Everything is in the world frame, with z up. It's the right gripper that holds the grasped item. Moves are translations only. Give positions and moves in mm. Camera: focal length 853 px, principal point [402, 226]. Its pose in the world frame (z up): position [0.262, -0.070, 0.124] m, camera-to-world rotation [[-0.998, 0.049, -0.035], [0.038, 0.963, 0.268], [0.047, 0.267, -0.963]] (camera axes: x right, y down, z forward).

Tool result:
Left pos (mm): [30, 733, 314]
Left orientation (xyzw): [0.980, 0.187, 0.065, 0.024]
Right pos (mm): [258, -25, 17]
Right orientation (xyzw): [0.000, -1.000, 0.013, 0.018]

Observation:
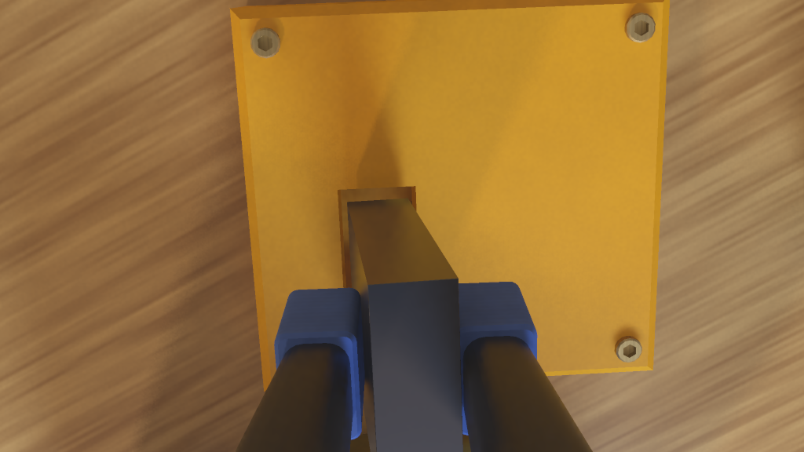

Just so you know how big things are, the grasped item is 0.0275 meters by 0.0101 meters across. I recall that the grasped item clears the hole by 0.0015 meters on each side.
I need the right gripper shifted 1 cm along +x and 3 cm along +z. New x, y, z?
[268, -25, 47]
